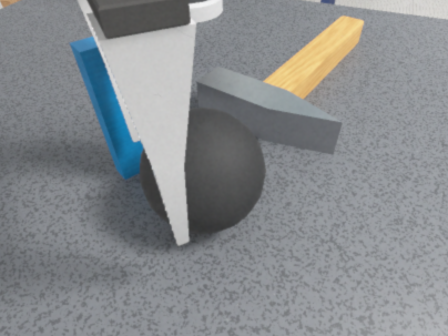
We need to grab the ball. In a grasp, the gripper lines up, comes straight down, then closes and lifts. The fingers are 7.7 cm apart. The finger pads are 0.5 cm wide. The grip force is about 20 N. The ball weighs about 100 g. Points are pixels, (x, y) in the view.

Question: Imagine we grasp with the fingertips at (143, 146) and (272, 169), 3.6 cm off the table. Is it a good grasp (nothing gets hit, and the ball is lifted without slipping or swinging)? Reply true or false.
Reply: true
